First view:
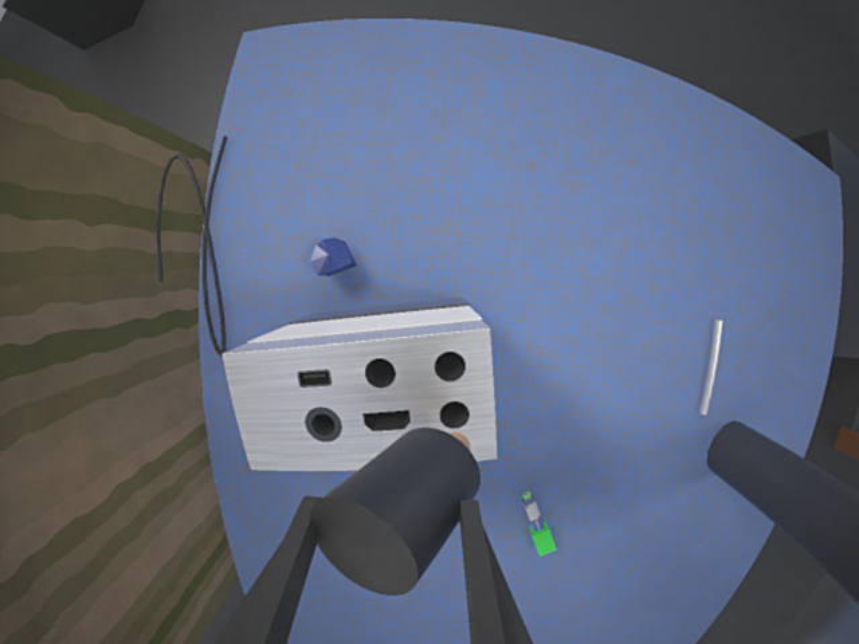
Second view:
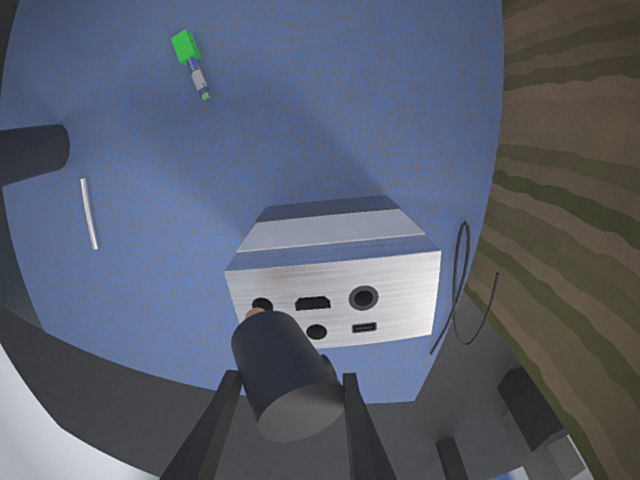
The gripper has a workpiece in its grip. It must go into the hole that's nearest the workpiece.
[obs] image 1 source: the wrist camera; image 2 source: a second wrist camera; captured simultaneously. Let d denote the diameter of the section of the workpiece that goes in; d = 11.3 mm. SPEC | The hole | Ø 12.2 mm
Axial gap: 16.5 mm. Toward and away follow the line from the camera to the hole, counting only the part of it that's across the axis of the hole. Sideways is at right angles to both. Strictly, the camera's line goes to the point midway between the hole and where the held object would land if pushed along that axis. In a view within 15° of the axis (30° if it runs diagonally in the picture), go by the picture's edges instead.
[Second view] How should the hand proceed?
Swing the workpiece's tail end 23.5° left and 10.9° away from the camera, pivoting on its leading end. Shift the workpiece 1.7 mm right and 4.9 mm away from the camera. Then push it straight in.
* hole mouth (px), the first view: (454, 415)
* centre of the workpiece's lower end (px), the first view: (456, 445)
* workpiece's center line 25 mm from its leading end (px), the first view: (425, 480)
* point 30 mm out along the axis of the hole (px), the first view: (460, 450)
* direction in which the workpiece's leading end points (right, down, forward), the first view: [0.44, -0.15, 0.89]
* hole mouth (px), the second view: (262, 306)
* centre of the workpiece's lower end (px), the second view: (255, 317)
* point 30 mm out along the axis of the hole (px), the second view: (251, 343)
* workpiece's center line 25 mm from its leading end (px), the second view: (270, 349)
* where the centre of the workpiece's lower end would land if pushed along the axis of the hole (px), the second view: (261, 298)
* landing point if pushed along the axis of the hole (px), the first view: (453, 426)
